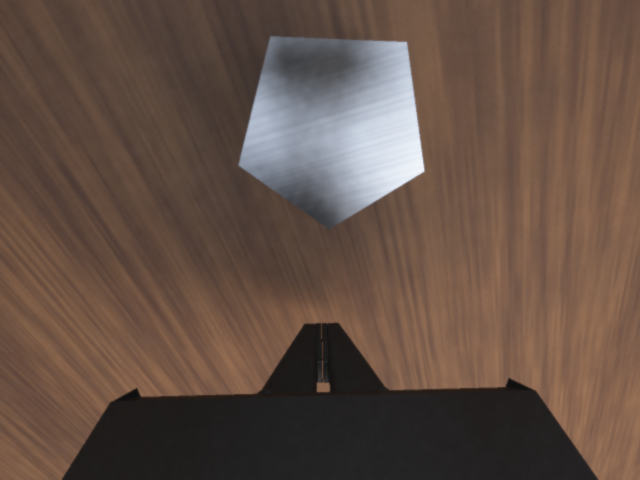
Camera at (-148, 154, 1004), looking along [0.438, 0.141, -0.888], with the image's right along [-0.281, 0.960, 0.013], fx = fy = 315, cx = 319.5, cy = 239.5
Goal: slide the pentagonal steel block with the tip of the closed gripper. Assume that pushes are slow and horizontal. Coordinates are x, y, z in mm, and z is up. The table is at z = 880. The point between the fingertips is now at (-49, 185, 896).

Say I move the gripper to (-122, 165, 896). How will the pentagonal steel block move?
It slides along with almost no turn.
